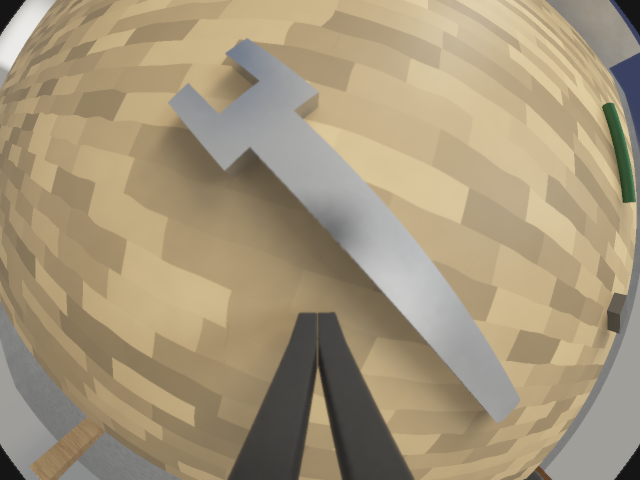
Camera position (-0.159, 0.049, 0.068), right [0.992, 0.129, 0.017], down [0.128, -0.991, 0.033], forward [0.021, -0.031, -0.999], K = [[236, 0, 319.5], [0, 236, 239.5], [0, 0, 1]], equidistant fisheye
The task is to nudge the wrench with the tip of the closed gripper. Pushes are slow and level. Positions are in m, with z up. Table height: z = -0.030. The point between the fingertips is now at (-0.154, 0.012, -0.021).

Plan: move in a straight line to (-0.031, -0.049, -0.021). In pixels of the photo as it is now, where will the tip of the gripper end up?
(494, 410)

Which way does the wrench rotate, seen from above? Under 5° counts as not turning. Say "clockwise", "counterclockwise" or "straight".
straight

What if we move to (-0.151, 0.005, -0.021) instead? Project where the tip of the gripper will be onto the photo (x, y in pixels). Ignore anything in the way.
(321, 342)

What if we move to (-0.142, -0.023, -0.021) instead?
(334, 394)

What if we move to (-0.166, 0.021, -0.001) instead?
(282, 320)

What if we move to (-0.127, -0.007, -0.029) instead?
(368, 360)

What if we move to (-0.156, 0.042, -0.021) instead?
(321, 251)
